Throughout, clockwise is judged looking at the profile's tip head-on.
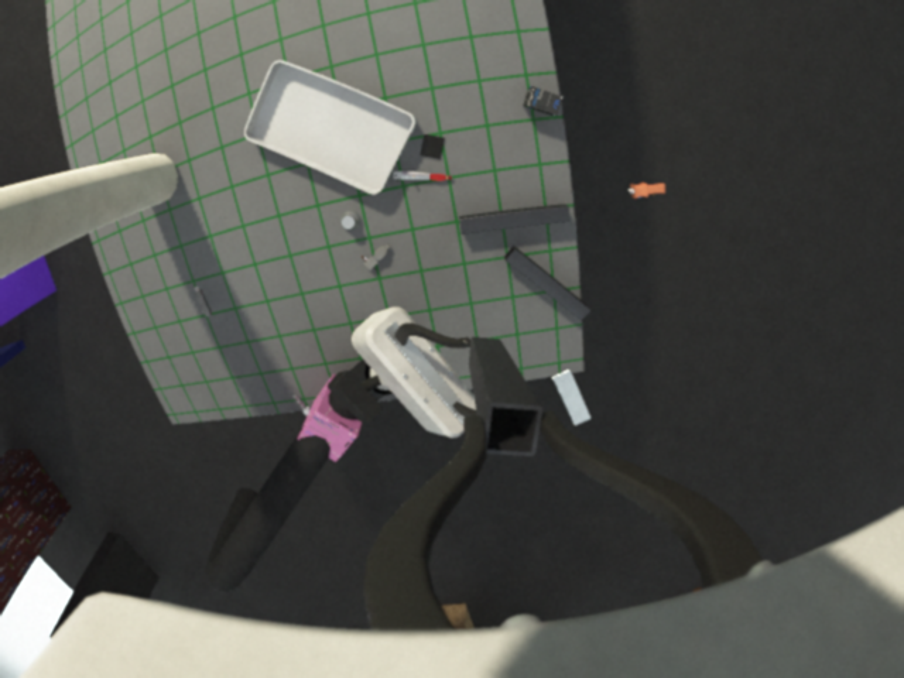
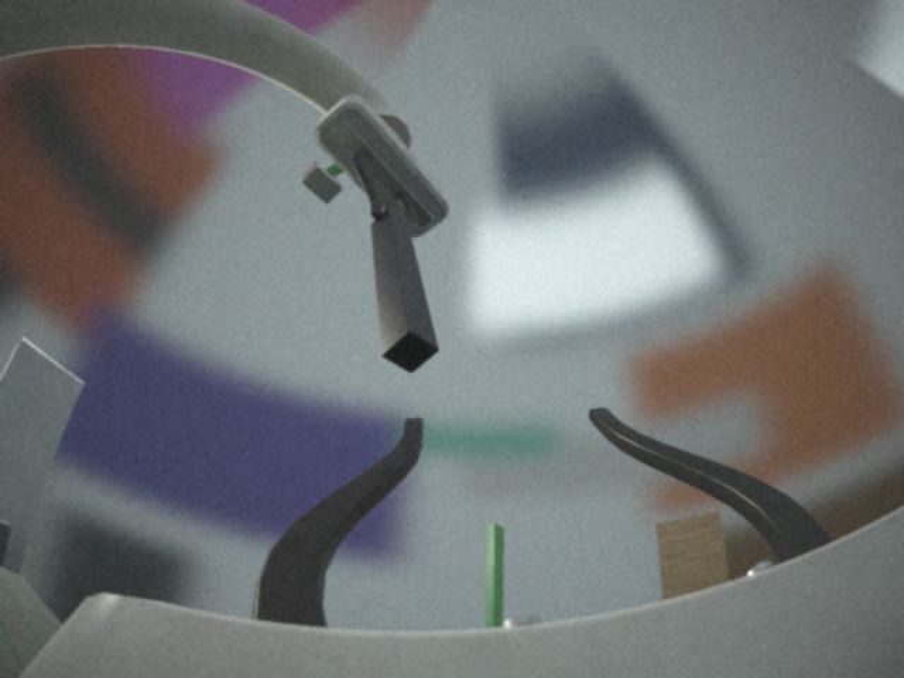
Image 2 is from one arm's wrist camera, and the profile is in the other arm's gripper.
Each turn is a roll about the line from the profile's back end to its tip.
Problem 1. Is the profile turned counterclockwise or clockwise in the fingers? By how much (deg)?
7° counterclockwise
